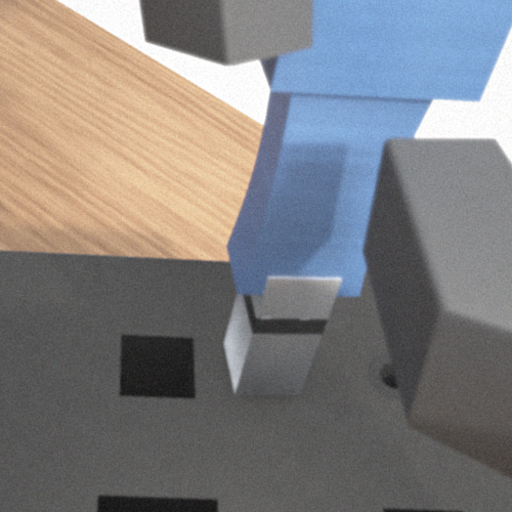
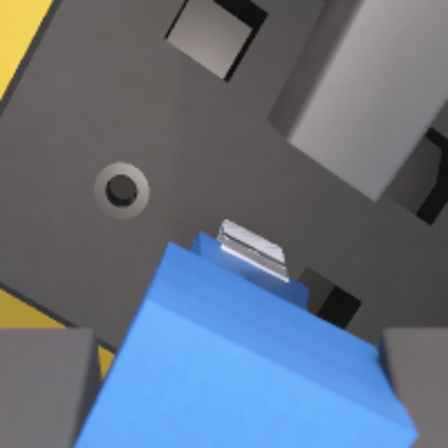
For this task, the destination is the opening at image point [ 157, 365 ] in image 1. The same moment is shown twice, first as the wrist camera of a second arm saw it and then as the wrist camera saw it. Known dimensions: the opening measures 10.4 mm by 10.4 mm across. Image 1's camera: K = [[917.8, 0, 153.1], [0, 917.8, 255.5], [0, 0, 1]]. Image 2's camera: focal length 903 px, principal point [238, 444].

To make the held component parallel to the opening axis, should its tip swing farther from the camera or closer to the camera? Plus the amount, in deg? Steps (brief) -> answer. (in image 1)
Tip at [260, 370]
50 mm back along its center line: [358, 54]
If it were straight, that would be at [341, 82]
The difference has a component of 33.8 px farther from the camera
At about 5.8 px/mm, that's 33.8 / 5.8 = 5.8 mm
Its tail end leans asin(5.8 / 50) = 7° that way, so its tip points closer to the camera
So: 7° farther
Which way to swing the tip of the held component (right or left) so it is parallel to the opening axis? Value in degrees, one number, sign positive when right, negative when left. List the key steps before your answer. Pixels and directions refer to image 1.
Tip at [260, 370]
50 mm back along its center line: [358, 54]
If it were straight, that would be at [341, 82]
The difference has a component of 14.8 px right
At about 9.97 px/mm, that's 14.8 / 9.97 = 1.5 mm
Its tail end leans asin(1.5 / 50) = 2° that way, so its tip points left
So: 2
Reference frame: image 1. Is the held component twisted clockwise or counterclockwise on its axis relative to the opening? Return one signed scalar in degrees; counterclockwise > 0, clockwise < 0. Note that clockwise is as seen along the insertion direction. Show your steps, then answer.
Across its tip, its midline runs from [230, 370] to [290, 370]
Matched to the opening, that would run from [229, 367] to [291, 372]
So it's rolled about 5° counterclockwise
So: 5
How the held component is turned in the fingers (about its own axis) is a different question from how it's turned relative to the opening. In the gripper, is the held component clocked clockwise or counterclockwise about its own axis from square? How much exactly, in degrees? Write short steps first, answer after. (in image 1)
Across its tip, its midline runs from [230, 370] to [290, 370]
Square in the fingers, that would run from [236, 381] to [284, 359]
So it's rolled about 27° clockwise
So: 27° clockwise
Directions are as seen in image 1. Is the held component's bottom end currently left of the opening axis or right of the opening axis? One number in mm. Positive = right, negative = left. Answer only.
14.2
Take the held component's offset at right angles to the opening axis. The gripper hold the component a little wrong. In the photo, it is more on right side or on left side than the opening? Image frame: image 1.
Right side
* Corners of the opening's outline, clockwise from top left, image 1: [121, 334], [193, 337], [195, 399], [119, 395]
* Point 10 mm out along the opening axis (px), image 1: [163, 322]
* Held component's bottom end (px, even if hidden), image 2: [238, 260]
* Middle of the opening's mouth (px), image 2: [315, 313]
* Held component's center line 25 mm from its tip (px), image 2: [238, 301]
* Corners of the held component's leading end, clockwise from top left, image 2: [225, 219], [279, 247], [251, 300], [198, 273]
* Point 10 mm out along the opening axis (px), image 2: [328, 326]
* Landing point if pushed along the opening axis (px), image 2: [238, 260]
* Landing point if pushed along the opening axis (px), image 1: [259, 373]
